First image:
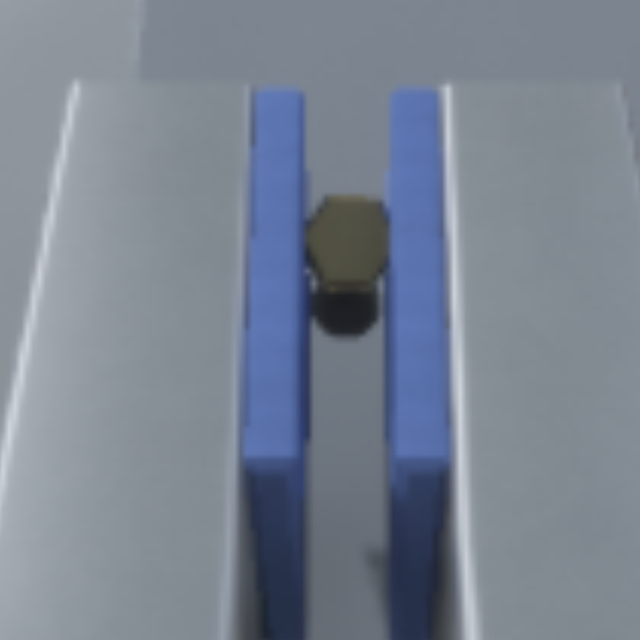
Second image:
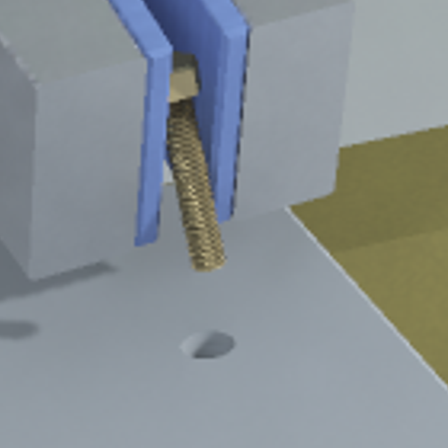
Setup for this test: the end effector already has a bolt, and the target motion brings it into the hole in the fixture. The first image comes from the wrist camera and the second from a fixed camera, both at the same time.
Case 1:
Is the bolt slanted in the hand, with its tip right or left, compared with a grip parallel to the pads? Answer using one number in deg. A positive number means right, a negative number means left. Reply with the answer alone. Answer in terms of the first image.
-2.5
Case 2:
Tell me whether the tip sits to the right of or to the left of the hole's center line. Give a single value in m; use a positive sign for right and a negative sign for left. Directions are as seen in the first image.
-0.001
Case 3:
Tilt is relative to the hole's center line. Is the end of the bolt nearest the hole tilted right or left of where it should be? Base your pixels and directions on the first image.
left
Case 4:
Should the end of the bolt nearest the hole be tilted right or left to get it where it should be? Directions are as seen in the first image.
right
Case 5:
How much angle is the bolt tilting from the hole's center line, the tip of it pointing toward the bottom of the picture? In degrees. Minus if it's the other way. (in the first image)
-7.7
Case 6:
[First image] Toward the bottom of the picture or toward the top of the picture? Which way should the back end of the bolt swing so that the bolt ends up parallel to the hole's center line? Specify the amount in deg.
7.7° up
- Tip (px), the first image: (336, 269)
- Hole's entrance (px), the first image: (345, 304)
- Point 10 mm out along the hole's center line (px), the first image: (345, 271)
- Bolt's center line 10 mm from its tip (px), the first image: (343, 255)
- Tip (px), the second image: (208, 265)
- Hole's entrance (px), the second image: (208, 345)
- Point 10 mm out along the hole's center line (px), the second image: (197, 243)
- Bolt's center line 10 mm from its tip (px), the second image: (186, 156)
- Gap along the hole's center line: 0.008 m
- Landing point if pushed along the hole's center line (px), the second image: (216, 346)
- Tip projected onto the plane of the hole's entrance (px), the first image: (337, 295)
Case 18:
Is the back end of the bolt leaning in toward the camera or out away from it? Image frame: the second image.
away
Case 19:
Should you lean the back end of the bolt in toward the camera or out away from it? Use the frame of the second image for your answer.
toward
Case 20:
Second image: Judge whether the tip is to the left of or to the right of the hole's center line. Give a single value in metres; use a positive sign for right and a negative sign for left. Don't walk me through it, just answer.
0.001
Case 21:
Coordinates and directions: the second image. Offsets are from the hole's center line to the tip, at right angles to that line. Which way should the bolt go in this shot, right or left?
It should go left.
